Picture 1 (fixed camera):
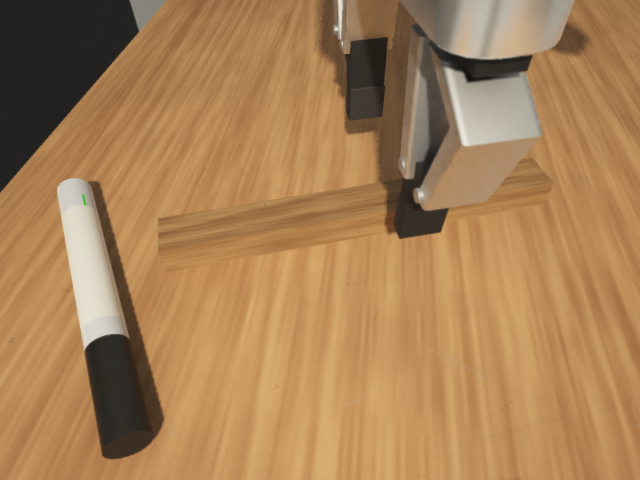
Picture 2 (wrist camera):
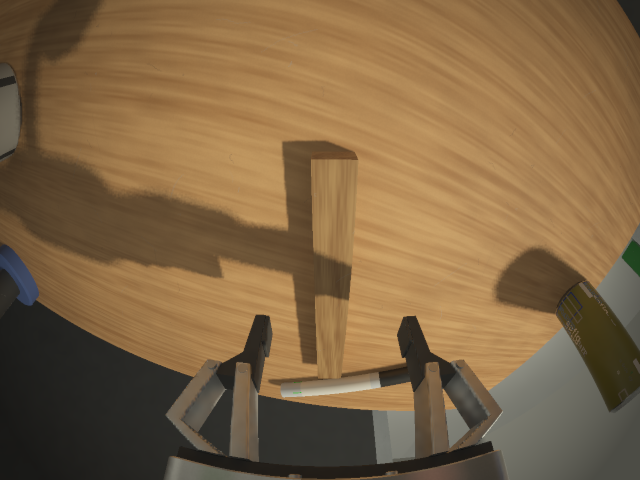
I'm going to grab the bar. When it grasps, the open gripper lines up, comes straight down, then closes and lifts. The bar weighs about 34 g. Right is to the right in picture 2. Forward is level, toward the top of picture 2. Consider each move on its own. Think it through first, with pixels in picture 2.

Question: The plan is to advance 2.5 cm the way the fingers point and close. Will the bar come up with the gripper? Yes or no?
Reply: Open fingertips: (277, 293) and (391, 295)
Their height above the table: 1.1 cm
Way in: clear.
The fingers overlap it by 0.4 cm from their tips.
Width at the pads: 2.0 cm
Once gripped, the pads press on it head-on.
Weight: about 34 g
Center of mass: (331, 302), 1.0 cm horizontally from the middle of where it's gripped
The pads can hold that.
Answer: Yes

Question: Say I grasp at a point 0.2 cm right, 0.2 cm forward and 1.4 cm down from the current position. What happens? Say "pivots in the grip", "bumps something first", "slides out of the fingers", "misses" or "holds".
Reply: Open fingertips: (277, 304) and (398, 306)
Their height above the table: 2.2 cm
Way in: clear.
Between the pads: nothing. They close 0.8 cm short of it.
Answer: misses

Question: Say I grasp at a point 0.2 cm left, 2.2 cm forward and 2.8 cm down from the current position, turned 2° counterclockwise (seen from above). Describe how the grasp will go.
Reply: Open fingertips: (271, 264) and (394, 262)
Their height above the table: 0.7 cm
Way in: clear.
The fingers overlap it by 0.7 cm from their tips.
Width at the pads: 2.0 cm
Once gripped, the pads press on it head-on.
Weight: about 34 g
Center of mass: (331, 302), 3.2 cm horizontally from the middle of where it's gripped
The pads can hold that.
Answer: It's held firmly, and lifts cleanly.
